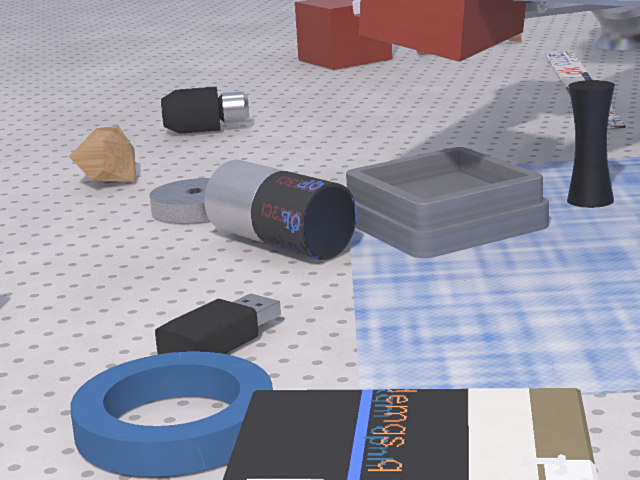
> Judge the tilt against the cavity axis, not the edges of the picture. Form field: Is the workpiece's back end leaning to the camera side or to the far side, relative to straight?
The back end leans 8° to the camera side.
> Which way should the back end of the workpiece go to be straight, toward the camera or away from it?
Away from the camera, by 8°.
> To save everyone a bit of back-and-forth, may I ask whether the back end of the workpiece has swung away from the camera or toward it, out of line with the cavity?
Toward
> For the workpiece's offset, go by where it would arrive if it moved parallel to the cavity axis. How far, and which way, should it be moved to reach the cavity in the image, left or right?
1.2 mm left
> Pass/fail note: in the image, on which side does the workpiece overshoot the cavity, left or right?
Right
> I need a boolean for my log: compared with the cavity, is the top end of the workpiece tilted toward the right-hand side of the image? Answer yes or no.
yes
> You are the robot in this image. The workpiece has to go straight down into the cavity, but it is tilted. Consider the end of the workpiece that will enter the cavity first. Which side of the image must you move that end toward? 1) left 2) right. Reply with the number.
2
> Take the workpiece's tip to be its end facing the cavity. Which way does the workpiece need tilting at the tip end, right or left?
Right
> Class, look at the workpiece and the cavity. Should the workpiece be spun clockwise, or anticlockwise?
clockwise
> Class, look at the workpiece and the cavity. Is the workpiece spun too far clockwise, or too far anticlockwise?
anticlockwise
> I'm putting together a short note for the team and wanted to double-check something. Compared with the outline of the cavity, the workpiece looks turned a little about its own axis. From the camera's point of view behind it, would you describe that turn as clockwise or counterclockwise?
Counterclockwise
